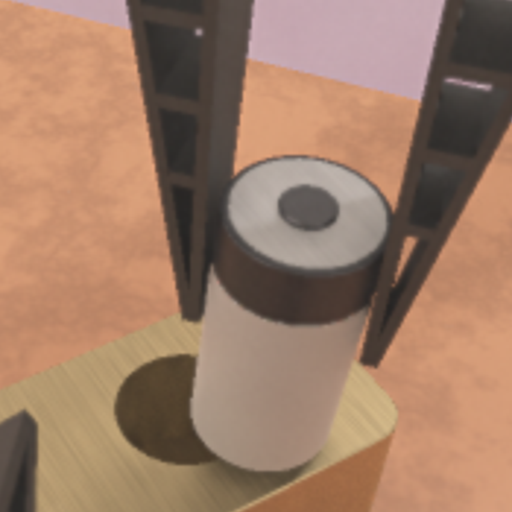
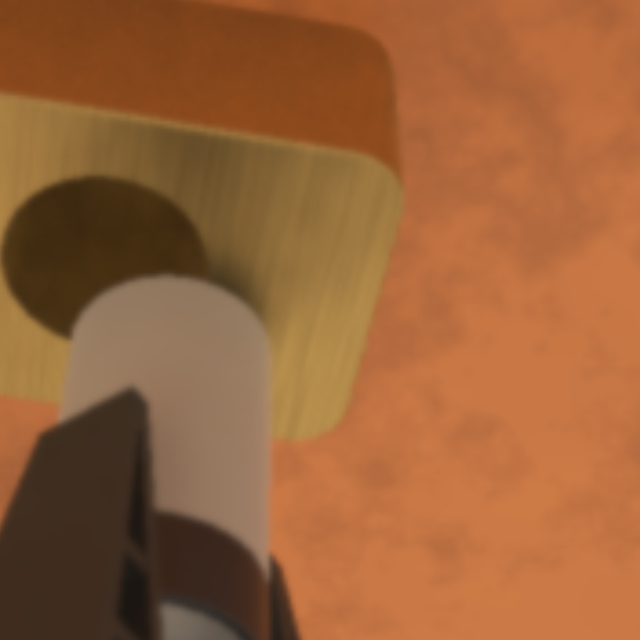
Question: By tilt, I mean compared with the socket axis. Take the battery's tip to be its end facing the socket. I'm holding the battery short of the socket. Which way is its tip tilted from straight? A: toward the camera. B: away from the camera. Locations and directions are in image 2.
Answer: A

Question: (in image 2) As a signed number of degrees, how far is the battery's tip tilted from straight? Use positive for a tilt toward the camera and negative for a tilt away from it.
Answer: +3°

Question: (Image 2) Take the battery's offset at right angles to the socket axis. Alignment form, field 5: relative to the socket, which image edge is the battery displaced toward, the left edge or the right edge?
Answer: Right edge

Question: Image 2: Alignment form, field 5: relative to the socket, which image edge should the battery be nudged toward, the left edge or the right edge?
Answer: Left edge

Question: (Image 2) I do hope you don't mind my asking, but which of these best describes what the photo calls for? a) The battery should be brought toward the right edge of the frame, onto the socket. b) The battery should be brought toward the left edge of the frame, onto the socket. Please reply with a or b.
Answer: b

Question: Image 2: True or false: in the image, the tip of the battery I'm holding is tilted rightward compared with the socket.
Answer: False

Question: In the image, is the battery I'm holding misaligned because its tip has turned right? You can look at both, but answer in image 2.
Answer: No

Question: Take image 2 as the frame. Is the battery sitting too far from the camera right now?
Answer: Yes

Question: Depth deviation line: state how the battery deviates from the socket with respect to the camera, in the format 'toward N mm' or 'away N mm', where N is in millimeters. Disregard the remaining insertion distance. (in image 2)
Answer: away 10 mm
